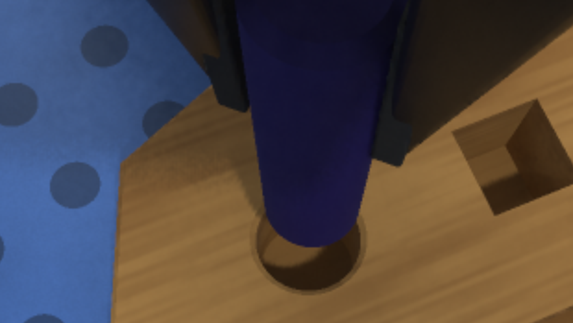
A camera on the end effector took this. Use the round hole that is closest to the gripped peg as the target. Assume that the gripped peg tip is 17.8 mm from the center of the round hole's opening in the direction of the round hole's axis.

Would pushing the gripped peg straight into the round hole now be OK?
Yes. It's lined up and straight, so slide it straight in.

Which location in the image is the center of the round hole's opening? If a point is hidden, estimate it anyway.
(308, 238)

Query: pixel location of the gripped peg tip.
(312, 205)

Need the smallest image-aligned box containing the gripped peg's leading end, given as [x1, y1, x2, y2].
[274, 170, 349, 241]

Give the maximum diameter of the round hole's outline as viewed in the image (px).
106

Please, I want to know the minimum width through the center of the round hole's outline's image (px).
100

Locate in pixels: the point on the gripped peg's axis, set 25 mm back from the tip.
(314, 151)

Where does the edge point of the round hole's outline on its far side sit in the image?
(311, 188)

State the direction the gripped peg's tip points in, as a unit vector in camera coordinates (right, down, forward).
[-0.03, 0.21, 0.98]

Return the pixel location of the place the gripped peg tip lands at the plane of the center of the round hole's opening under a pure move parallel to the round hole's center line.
(310, 233)
